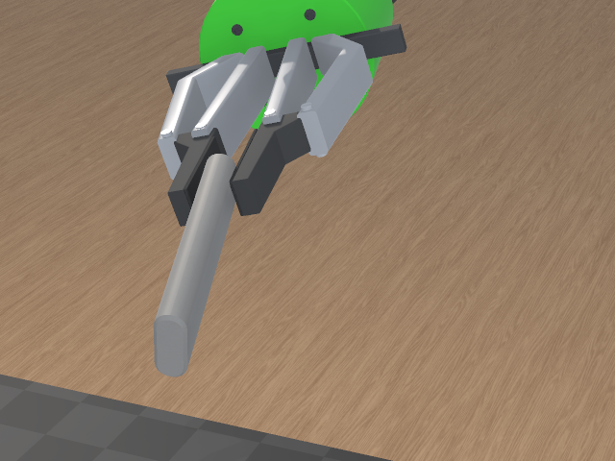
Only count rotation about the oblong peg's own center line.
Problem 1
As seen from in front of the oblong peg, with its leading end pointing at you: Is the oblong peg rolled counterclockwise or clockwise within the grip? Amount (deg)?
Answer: clockwise, 20.6°
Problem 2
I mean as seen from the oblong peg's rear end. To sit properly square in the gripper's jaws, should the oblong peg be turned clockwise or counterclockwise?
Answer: clockwise
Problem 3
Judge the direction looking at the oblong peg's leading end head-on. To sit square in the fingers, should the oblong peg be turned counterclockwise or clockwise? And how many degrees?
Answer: counterclockwise, 20.6°
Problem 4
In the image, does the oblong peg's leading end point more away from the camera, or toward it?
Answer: toward
